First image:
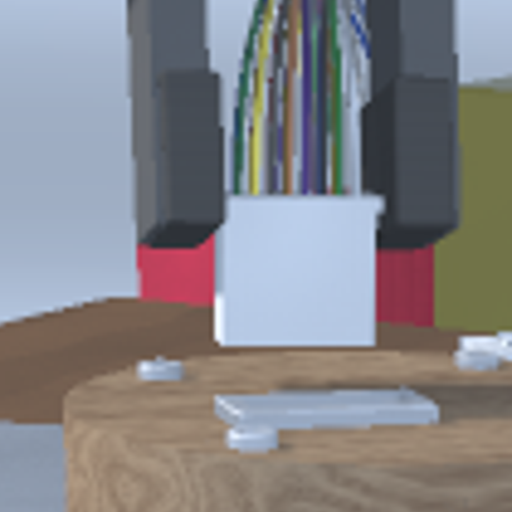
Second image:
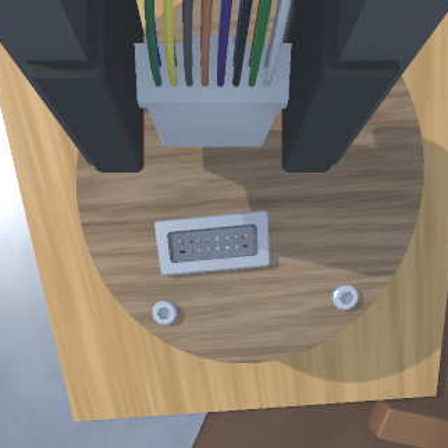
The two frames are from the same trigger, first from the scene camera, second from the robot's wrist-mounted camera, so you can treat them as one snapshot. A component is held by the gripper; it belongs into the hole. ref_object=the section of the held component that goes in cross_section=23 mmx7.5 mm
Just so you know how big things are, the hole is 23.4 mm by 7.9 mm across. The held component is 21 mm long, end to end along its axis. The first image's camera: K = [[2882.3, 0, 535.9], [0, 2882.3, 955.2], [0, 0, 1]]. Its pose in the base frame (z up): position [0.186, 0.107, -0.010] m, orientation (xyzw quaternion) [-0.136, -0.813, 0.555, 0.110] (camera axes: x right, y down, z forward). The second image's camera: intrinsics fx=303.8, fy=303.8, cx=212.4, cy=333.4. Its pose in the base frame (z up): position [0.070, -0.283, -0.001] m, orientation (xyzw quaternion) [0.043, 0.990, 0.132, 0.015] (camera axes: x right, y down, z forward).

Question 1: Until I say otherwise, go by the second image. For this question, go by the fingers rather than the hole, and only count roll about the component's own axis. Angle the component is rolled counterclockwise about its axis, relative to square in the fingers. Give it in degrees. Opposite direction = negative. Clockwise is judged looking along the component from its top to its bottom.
-0.2
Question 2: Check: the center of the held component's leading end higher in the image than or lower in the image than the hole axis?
Higher
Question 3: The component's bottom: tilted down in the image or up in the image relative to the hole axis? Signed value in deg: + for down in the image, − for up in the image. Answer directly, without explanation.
1.1
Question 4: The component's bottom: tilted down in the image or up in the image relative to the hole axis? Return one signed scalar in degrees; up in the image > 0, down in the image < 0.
-1.1
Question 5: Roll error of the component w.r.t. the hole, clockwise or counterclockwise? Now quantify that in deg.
Clockwise, 5.2 degrees
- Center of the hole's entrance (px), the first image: [326, 400]
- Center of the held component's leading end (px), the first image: [294, 343]
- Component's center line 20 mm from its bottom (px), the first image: [295, 205]
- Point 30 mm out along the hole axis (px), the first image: [326, 181]
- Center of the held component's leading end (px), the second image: [213, 128]
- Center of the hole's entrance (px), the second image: [212, 243]
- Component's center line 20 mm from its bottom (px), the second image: [212, 78]
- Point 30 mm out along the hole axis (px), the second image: [209, 239]
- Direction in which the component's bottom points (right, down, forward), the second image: [0.00, -0.24, 0.97]
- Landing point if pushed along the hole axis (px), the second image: [213, 134]
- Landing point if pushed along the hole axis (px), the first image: [294, 369]
